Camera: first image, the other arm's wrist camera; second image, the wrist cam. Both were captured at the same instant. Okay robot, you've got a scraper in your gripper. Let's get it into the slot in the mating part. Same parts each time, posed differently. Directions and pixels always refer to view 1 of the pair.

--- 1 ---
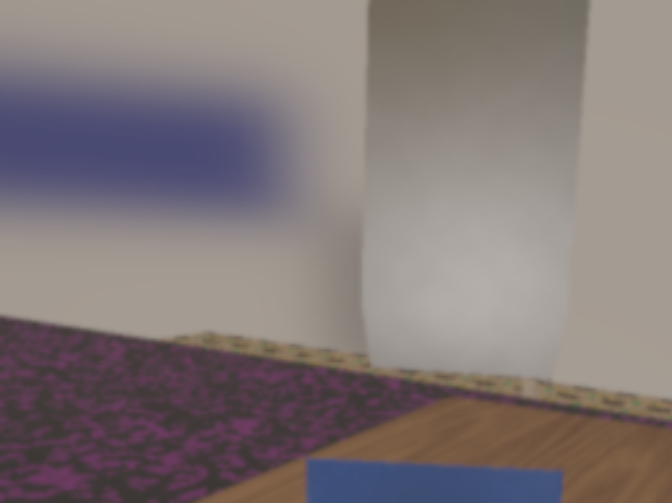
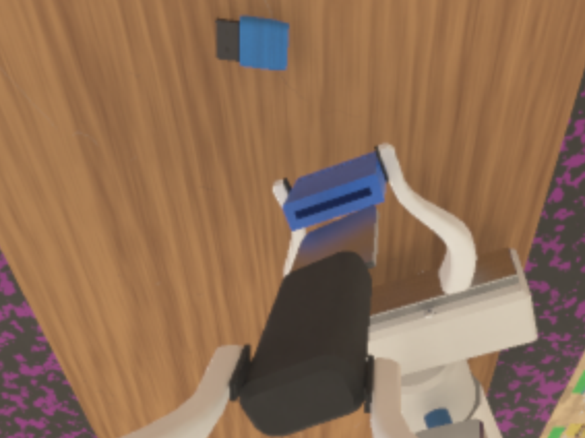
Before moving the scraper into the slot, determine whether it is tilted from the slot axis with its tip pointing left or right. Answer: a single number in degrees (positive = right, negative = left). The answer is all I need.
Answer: 0
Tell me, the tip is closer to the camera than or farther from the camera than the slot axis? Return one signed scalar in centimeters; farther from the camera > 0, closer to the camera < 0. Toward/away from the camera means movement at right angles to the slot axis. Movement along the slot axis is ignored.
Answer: -0.32
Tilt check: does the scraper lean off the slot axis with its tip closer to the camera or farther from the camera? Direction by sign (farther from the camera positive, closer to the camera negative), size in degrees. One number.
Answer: 1
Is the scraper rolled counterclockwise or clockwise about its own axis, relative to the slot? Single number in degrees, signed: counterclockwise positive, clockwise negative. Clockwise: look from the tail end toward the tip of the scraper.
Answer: 5
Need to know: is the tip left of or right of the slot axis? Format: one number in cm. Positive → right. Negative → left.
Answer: 0.29
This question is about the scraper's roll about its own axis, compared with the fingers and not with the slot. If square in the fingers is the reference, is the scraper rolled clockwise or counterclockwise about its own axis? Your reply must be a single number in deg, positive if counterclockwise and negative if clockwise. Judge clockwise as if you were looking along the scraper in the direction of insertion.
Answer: 28
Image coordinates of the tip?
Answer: [462, 373]
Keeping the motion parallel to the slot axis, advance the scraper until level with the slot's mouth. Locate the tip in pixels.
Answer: [458, 465]
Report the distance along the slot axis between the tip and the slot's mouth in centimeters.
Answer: 1.22 cm

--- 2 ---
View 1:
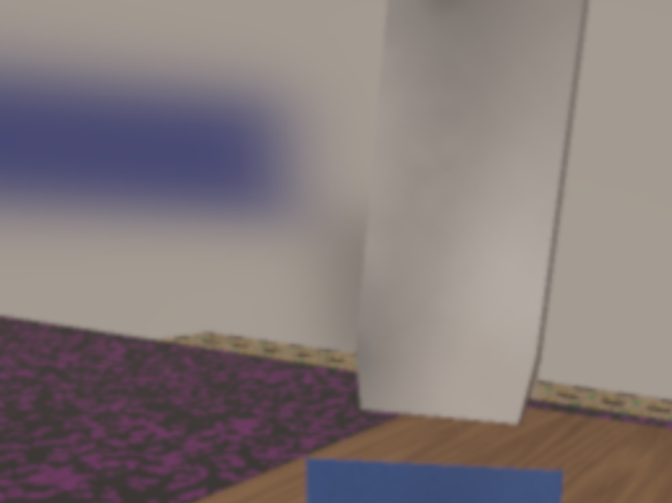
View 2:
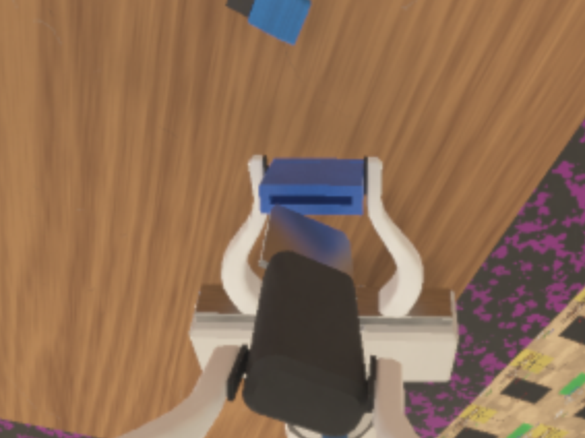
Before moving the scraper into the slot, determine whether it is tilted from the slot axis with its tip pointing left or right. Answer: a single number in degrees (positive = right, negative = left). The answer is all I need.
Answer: -4
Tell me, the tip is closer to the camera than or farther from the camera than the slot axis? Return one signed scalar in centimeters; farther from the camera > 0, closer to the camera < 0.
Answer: -0.46
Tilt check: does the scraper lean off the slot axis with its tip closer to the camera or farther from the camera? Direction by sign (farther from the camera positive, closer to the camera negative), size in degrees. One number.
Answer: 0
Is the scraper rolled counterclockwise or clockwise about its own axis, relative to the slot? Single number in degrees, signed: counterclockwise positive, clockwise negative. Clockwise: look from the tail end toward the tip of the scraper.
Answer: -24
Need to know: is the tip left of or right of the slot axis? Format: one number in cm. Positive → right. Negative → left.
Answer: -0.03
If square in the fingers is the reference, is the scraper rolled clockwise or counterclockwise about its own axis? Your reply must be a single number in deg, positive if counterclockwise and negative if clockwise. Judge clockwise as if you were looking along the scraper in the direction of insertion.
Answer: -21
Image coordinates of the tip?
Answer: [437, 416]
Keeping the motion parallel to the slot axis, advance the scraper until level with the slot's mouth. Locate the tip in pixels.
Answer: [435, 464]
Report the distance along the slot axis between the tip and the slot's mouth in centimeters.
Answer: 0.63 cm

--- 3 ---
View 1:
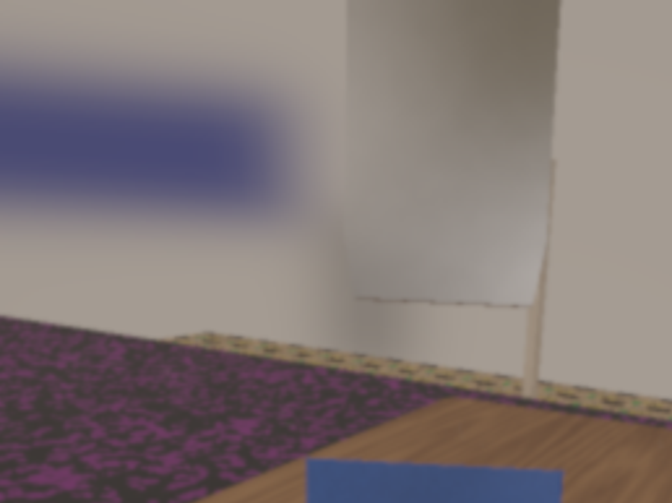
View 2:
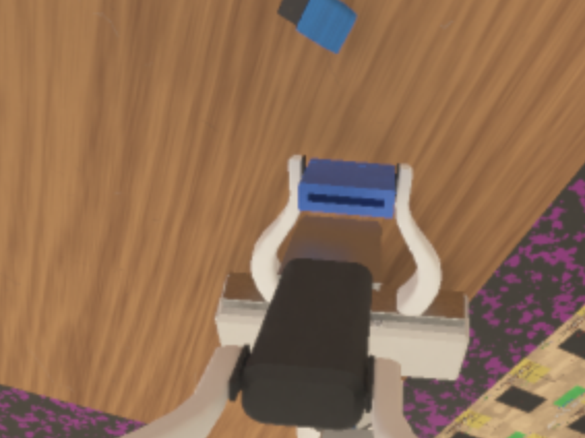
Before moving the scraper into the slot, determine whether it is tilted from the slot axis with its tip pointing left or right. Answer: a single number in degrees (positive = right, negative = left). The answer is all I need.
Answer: 0
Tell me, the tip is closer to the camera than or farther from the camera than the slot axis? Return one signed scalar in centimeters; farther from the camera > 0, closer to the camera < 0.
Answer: 0.00
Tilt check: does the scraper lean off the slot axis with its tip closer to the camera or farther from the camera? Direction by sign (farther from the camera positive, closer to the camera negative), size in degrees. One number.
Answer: 0
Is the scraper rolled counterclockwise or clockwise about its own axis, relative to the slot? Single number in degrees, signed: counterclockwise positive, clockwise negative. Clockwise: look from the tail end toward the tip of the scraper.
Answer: 0
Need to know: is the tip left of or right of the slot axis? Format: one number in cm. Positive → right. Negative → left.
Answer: 0.00
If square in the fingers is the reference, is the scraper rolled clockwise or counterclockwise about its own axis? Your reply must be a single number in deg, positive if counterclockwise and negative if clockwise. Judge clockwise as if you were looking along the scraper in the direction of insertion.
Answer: 0
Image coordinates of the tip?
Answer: [443, 302]
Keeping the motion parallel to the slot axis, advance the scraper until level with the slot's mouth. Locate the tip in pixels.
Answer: [437, 465]
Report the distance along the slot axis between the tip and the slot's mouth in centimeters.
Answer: 2.18 cm

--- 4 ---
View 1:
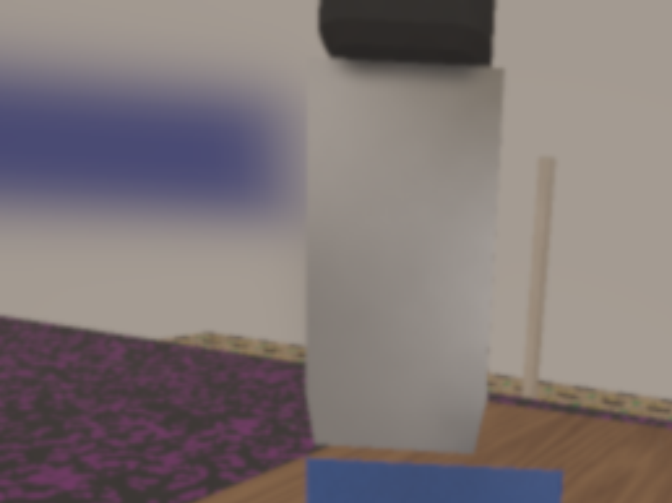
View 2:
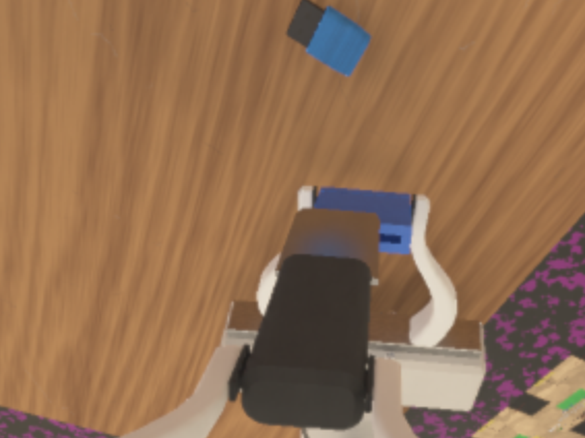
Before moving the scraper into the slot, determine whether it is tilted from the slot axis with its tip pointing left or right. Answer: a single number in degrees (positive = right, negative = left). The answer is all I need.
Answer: 0
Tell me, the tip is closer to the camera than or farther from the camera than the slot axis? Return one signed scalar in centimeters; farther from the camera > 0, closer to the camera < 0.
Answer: 0.96
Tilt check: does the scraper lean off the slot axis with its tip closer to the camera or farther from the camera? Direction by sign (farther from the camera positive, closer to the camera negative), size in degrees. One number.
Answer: 1
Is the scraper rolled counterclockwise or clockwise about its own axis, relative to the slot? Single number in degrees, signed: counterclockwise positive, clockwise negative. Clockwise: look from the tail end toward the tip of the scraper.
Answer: 0
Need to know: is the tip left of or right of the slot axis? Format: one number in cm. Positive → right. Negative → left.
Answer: -0.64
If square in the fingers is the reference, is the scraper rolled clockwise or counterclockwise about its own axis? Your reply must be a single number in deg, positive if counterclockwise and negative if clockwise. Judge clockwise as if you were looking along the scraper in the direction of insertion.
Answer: 0
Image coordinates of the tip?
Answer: [394, 449]
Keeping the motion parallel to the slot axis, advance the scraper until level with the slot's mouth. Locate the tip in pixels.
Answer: [394, 464]
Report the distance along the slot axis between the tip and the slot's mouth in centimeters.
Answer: 0.23 cm

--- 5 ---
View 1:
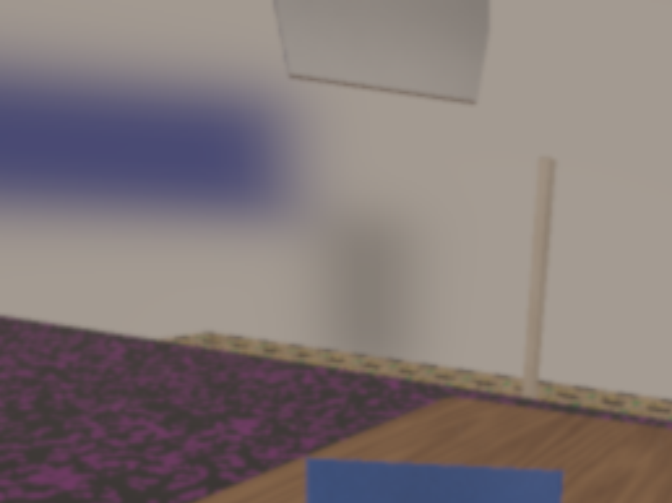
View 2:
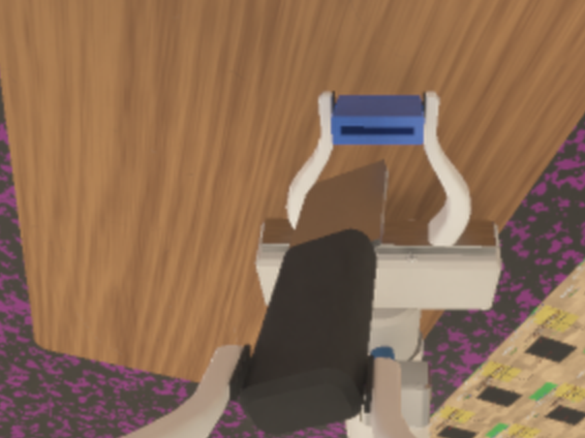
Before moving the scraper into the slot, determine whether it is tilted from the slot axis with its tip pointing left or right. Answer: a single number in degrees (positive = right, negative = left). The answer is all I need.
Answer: 2
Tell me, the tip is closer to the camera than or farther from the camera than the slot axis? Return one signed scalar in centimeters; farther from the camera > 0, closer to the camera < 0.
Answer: -0.04
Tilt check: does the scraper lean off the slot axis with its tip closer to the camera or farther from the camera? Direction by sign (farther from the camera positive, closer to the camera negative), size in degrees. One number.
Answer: 6
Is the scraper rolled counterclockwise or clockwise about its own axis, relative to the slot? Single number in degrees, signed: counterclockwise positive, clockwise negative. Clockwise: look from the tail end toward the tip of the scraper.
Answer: 20
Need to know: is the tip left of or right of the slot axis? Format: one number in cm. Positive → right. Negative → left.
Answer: -0.84
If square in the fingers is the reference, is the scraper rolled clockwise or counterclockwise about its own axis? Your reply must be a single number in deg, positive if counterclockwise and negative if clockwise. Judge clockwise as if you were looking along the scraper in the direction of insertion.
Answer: 25
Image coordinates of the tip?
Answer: [386, 90]
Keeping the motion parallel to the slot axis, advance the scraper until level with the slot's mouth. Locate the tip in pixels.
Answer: [378, 462]
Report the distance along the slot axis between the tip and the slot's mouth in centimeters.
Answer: 4.70 cm

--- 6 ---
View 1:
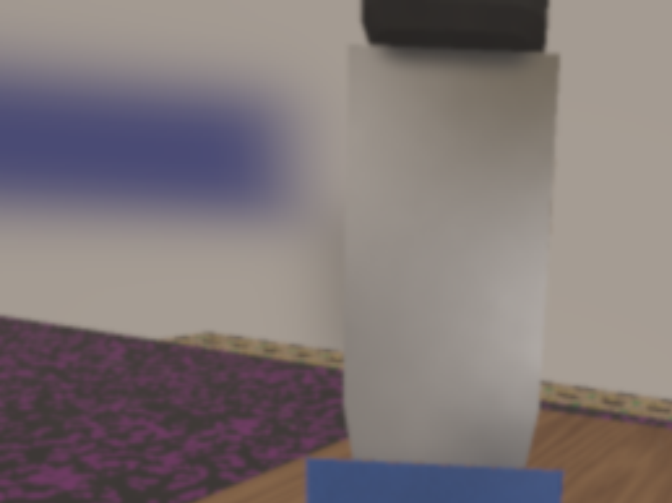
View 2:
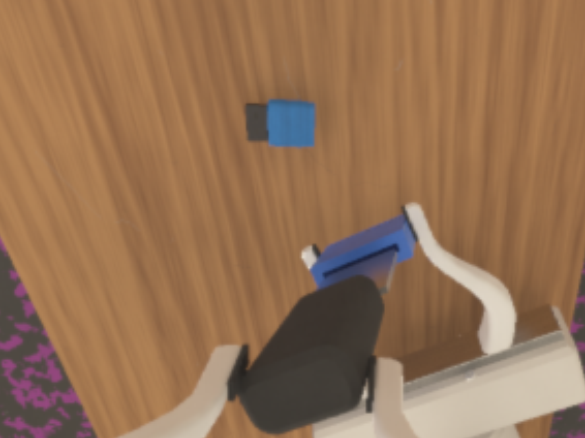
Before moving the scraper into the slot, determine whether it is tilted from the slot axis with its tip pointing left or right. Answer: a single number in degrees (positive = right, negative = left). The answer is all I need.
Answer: 0
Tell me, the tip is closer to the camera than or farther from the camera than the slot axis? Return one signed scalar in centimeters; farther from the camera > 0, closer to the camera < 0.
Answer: -0.05
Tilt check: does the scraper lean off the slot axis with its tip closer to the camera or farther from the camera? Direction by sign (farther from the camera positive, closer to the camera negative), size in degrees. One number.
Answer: 0
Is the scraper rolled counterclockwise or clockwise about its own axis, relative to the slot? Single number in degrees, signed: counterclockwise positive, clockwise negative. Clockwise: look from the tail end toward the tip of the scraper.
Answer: 0
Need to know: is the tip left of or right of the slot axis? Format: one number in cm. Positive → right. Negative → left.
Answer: 0.02
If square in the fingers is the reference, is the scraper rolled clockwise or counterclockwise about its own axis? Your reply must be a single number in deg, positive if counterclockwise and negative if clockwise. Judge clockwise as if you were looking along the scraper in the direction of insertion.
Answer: 28
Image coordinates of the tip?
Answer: [439, 464]
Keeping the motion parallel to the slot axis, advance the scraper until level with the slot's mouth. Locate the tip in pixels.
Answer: [439, 465]
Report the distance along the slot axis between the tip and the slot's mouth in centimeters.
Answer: 0.02 cm
